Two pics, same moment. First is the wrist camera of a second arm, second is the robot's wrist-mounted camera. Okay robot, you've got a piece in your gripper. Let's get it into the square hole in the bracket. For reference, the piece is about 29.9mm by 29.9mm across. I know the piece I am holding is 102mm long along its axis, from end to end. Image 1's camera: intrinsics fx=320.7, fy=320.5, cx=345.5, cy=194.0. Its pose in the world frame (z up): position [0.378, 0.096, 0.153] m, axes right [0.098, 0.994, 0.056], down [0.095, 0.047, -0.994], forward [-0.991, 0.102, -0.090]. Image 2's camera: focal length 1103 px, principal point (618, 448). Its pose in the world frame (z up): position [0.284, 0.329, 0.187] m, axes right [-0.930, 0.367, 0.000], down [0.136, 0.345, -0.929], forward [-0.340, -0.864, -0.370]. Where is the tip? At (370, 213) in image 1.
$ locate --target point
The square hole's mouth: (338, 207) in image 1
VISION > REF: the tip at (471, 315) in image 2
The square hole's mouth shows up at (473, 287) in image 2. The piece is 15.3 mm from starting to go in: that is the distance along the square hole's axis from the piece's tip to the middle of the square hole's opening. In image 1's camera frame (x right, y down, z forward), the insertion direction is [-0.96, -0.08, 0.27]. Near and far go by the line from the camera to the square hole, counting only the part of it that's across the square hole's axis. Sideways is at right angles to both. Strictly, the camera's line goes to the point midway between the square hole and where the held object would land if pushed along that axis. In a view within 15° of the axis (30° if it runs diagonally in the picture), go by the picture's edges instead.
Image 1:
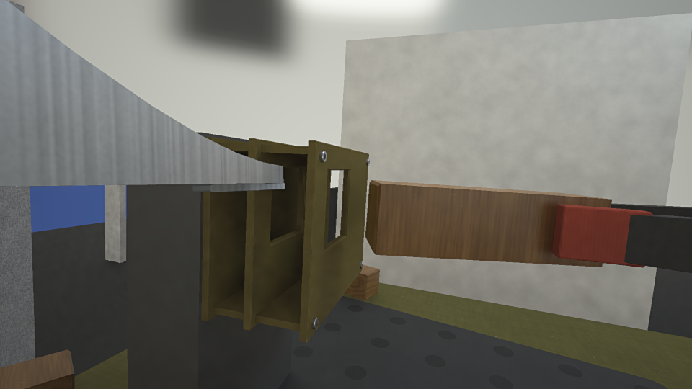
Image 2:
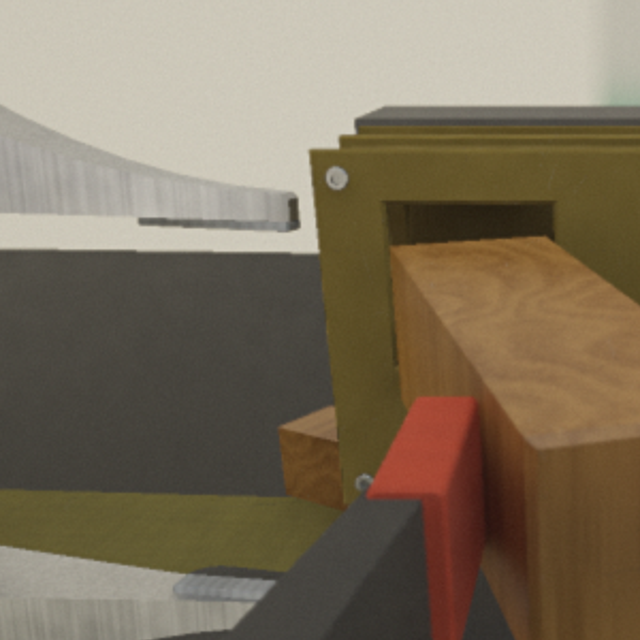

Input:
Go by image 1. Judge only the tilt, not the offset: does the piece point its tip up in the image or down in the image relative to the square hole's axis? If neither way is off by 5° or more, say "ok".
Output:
ok

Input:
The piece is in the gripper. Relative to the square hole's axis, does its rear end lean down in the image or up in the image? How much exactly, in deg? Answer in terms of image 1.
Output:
Up, 1.8°

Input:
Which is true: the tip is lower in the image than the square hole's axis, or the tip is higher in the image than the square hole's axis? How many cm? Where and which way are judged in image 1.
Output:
Lower, 0.2 cm

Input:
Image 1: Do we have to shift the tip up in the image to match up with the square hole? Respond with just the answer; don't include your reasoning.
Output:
Yes

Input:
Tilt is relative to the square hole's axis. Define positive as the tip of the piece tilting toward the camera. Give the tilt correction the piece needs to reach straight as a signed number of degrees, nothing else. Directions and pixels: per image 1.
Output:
-18.9

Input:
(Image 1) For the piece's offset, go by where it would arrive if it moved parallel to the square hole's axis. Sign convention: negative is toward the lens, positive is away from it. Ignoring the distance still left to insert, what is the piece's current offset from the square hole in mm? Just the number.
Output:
2

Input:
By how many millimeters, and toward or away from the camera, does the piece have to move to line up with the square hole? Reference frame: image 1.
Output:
2 mm toward the camera.

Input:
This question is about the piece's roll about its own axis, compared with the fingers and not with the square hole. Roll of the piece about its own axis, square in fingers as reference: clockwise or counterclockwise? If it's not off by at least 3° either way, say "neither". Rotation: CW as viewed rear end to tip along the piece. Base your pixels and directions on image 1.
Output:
neither
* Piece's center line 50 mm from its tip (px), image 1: (476, 220)
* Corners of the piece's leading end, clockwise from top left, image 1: (369, 182), (377, 186), (372, 251), (365, 236)
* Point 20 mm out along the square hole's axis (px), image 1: (380, 210)
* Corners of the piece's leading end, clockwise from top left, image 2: (395, 251), (537, 241), (540, 375), (406, 389)
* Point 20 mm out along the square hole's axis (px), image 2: (460, 312)
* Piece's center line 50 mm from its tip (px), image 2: (538, 398)
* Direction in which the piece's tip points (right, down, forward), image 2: [-0.33, -0.36, 0.87]
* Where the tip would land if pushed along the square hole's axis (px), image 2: (480, 296)
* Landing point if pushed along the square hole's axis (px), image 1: (339, 210)
